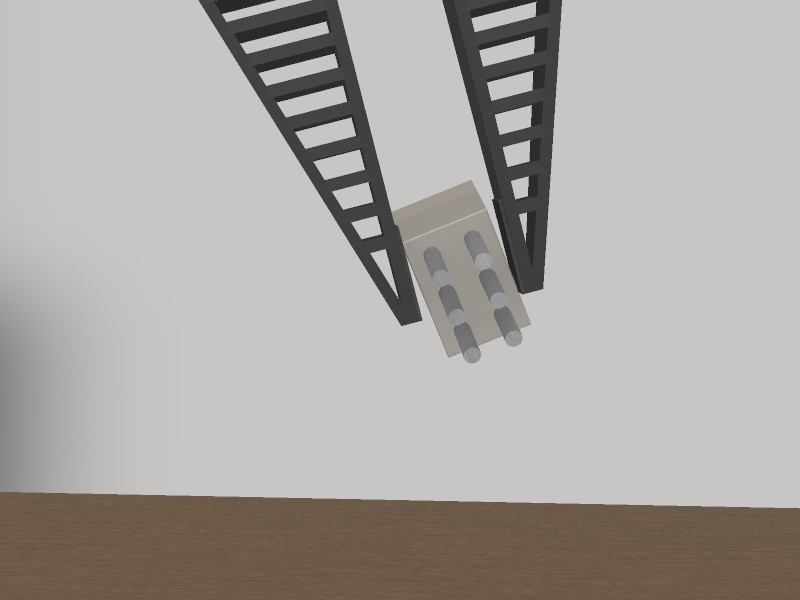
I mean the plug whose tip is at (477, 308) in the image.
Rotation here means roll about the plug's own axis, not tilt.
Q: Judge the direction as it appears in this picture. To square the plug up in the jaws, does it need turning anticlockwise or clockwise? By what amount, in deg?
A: clockwise, 8°
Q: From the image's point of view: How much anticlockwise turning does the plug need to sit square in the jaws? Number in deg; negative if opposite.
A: -8
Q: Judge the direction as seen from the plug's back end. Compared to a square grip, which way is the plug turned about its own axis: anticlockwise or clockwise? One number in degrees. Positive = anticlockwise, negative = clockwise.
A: -8
